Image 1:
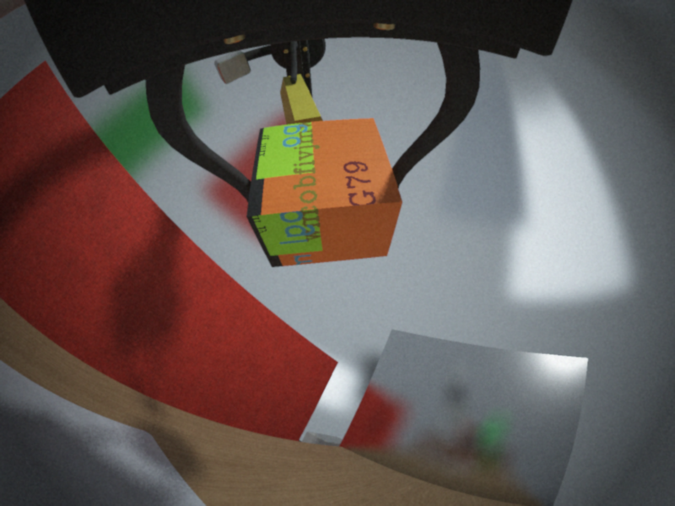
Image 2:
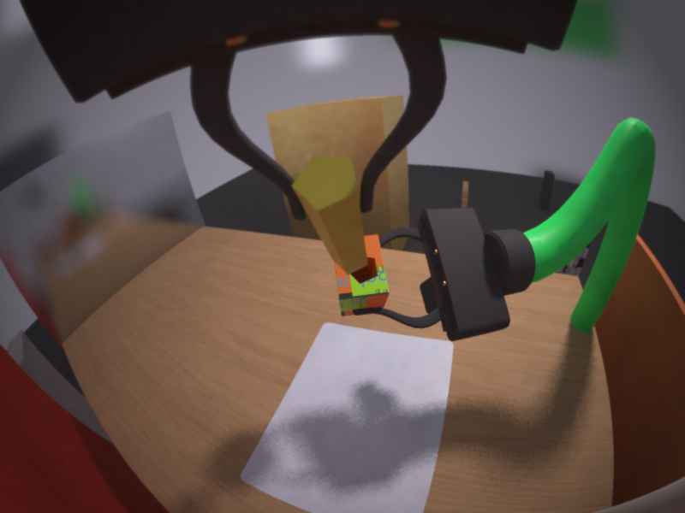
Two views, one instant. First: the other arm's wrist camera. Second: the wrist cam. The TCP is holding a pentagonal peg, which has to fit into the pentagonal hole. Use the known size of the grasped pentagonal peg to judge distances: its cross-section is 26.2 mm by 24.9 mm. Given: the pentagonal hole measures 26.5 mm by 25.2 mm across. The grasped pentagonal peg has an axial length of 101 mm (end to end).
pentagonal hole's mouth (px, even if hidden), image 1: (313, 149)
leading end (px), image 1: (309, 133)
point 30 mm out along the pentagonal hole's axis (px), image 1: (311, 119)
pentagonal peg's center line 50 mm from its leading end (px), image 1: (299, 105)
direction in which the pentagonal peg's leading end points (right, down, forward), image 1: [0.23, 0.78, -0.57]
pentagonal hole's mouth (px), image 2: (363, 268)
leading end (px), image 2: (351, 256)
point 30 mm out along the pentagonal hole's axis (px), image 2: (364, 252)
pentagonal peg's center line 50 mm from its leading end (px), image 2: (342, 230)
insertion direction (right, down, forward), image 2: [0.04, 0.45, 0.89]
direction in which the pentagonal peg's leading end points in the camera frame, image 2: [0.13, 0.31, 0.94]
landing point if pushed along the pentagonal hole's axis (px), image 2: (351, 272)
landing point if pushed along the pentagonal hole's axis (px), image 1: (311, 163)
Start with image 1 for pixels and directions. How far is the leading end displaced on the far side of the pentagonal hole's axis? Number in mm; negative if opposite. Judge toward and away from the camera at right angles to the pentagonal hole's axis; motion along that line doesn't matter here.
10.1
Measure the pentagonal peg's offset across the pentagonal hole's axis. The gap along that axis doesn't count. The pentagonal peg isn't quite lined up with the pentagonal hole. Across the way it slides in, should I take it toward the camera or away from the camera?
toward
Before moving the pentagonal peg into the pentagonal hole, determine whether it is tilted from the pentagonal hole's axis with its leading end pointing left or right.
right
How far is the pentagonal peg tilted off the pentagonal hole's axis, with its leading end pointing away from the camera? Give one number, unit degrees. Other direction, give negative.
-6
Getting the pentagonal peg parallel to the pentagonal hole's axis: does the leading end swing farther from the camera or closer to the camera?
farther
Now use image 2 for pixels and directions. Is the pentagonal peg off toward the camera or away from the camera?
toward the camera
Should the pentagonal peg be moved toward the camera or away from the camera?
away from the camera
